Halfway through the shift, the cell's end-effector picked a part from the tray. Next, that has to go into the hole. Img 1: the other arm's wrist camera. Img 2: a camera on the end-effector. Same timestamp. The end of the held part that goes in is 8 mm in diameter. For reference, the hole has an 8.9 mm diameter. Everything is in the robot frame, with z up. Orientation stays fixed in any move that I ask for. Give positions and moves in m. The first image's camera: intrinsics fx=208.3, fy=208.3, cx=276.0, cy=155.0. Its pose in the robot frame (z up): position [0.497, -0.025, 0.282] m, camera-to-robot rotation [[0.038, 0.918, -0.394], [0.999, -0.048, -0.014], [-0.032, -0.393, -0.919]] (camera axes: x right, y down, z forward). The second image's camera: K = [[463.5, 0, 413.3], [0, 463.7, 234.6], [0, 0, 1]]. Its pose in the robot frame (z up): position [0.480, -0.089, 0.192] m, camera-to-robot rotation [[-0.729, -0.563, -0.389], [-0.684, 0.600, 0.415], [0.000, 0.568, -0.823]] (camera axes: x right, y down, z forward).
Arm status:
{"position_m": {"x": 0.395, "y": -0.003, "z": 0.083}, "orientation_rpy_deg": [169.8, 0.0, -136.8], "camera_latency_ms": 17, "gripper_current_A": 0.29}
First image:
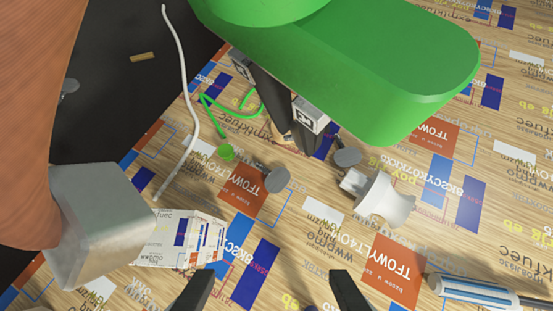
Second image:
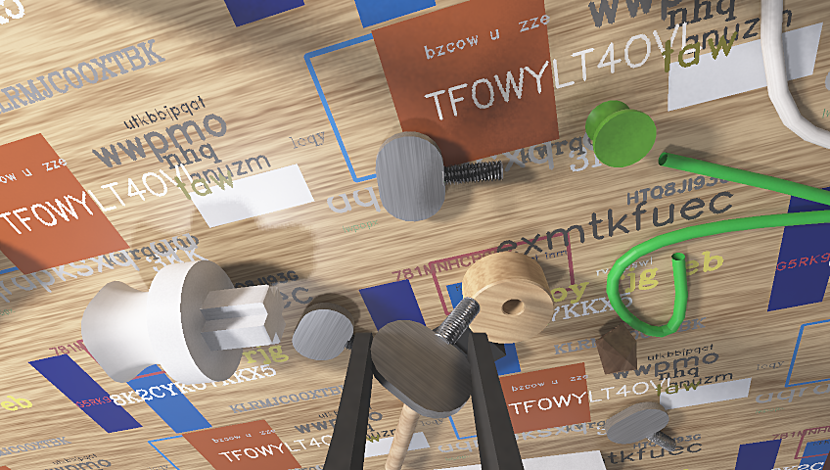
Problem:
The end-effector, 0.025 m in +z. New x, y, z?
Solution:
{"x": 0.395, "y": -0.003, "z": 0.108}
